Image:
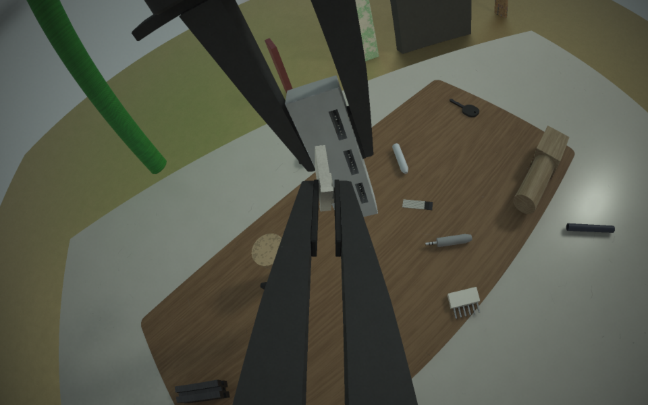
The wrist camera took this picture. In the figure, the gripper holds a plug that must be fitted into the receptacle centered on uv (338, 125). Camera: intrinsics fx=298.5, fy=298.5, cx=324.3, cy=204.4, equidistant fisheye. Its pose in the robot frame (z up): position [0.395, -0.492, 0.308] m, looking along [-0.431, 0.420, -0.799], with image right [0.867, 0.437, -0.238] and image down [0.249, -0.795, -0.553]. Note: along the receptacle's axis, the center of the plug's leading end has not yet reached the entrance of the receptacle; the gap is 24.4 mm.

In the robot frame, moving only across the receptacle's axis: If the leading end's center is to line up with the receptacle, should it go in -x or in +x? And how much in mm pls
+x, 8.9 mm
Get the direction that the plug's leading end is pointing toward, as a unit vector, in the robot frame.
[-0.51, 0.83, 0.22]
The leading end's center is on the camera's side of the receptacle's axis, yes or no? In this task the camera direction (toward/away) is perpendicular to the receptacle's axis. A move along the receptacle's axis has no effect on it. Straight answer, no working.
no
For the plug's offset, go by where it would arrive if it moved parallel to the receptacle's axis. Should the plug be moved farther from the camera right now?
No
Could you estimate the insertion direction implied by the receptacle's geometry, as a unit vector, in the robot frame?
[-0.50, 0.86, -0.12]
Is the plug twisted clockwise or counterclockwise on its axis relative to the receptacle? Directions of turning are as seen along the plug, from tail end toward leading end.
clockwise
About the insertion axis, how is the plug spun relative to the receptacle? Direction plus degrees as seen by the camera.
CW 18°
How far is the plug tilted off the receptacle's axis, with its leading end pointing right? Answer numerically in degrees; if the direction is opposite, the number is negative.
-5
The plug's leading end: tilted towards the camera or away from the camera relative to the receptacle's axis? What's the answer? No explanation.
towards
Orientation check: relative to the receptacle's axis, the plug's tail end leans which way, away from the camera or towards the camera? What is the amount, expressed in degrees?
away, 19°
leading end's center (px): [319, 156]
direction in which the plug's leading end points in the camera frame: [-0.13, -0.91, 0.39]
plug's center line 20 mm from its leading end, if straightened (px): [320, 186]
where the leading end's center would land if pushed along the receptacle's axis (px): [318, 128]
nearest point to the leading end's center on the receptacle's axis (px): [341, 153]
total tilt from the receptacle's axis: 20°
